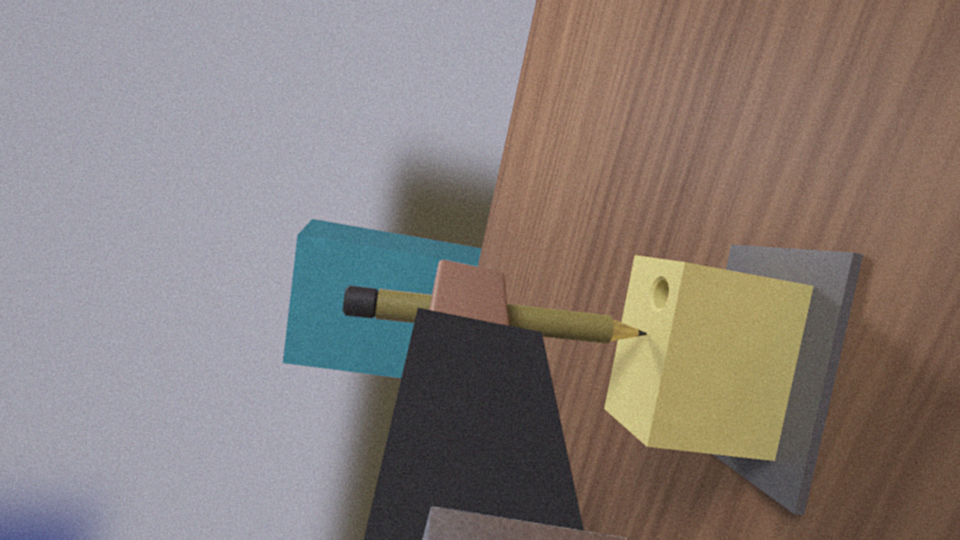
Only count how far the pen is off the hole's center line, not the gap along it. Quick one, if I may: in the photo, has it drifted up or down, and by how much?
Down, 14 mm

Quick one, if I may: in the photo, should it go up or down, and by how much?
Up, 14 mm

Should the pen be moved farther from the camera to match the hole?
No

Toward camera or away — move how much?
4 mm toward the camera.

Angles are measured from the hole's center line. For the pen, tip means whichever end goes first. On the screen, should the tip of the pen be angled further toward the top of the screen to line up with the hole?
No
